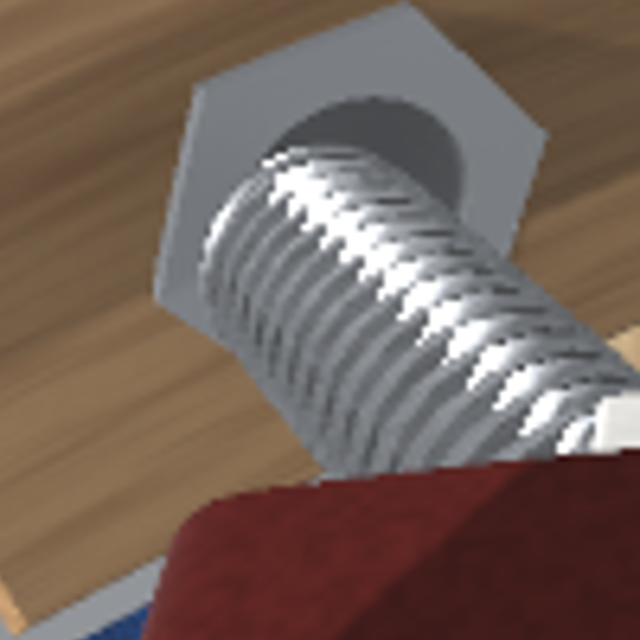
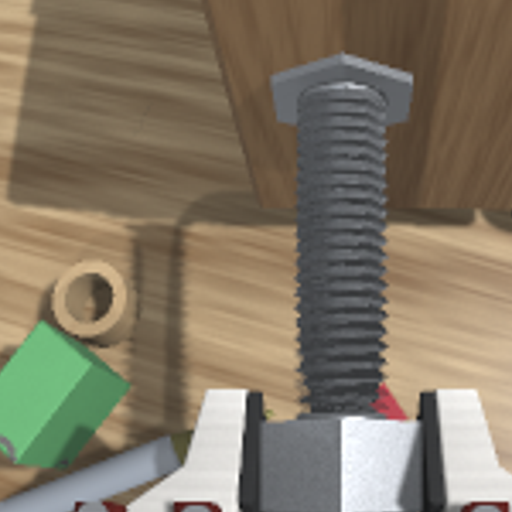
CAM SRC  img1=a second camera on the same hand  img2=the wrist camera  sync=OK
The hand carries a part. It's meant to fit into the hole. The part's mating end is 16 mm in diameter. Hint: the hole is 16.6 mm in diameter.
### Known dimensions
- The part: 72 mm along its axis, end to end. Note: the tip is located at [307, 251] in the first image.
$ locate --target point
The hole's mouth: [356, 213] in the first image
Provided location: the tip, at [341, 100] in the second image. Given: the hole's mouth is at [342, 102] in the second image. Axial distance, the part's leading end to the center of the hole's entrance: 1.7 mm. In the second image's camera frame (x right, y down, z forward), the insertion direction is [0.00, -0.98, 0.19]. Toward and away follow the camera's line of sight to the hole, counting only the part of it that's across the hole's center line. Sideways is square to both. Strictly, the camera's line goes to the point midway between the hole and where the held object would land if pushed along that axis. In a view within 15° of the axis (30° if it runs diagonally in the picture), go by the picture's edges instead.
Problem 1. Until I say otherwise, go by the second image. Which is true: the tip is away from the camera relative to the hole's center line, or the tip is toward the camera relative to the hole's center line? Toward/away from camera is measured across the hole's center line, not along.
toward
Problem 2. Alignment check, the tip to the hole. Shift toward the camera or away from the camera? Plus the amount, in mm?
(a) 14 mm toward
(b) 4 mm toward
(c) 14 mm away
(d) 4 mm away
d
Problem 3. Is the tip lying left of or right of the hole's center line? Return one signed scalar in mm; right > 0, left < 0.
0
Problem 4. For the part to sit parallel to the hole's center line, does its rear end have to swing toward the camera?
yes
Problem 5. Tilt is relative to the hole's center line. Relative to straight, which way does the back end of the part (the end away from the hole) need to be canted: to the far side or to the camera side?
Camera side
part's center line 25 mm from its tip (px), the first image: [482, 432]
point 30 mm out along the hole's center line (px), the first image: [551, 440]
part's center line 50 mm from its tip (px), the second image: [341, 381]
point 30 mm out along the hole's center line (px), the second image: [342, 257]
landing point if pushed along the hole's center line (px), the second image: [341, 91]
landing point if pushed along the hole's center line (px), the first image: [300, 241]
